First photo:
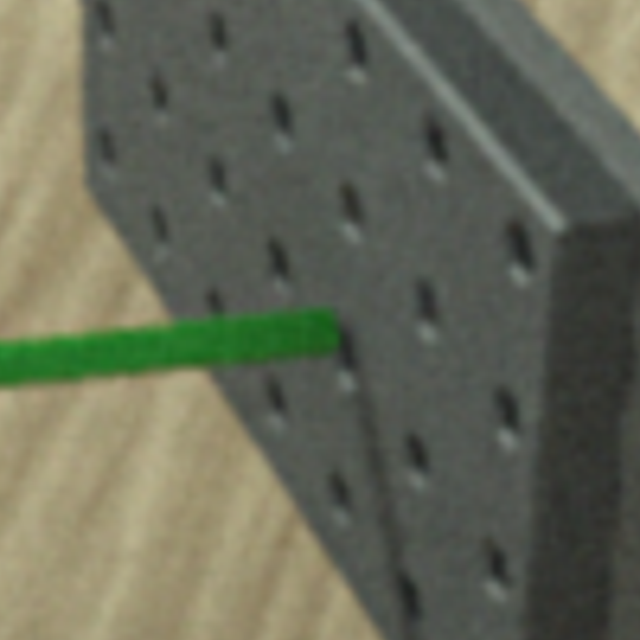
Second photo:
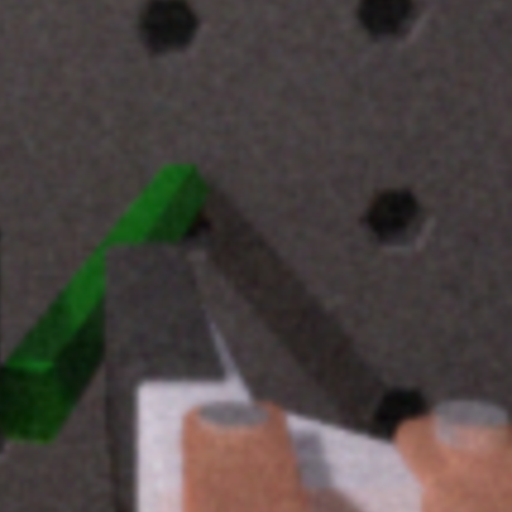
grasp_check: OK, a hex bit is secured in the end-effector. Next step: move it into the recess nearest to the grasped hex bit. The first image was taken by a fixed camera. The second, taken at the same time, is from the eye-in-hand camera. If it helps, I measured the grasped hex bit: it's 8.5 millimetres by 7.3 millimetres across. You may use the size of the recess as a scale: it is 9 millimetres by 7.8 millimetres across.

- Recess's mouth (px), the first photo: [345, 359]
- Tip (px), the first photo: [335, 330]
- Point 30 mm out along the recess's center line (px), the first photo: [178, 395]
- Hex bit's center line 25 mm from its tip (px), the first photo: [188, 345]
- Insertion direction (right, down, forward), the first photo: [0.94, -0.23, 0.26]
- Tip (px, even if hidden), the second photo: [181, 188]
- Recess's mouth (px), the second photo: [181, 229]
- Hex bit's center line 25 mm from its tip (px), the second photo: [149, 232]
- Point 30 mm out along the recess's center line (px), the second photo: [182, 292]
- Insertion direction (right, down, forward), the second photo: [0.09, -0.12, 0.99]
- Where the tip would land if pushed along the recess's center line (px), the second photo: [181, 185]
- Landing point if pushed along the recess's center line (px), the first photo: [346, 328]

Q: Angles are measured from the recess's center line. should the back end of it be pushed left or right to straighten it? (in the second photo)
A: right

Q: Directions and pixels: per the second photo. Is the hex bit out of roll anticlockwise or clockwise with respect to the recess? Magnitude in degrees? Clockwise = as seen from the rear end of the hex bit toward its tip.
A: Clockwise, 4 degrees

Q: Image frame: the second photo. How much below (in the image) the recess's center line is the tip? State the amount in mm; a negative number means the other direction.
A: -6

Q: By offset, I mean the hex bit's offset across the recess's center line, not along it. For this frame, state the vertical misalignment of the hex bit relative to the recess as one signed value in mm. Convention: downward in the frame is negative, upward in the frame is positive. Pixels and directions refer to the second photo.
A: +6 mm

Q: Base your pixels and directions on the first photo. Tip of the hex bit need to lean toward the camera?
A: No

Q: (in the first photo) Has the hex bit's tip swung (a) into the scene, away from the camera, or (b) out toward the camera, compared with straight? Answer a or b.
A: b
